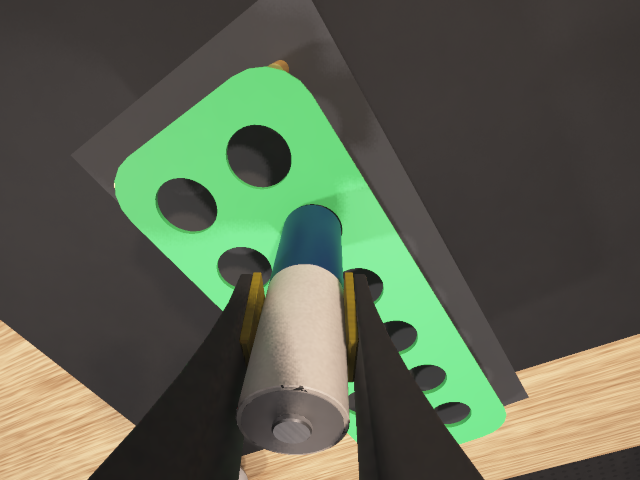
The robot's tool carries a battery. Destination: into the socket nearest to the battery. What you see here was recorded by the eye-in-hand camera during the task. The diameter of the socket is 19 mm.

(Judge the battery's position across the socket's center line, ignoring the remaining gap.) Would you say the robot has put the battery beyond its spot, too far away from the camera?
No
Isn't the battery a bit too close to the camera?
Yes
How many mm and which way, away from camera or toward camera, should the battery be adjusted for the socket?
1 mm away from the camera.
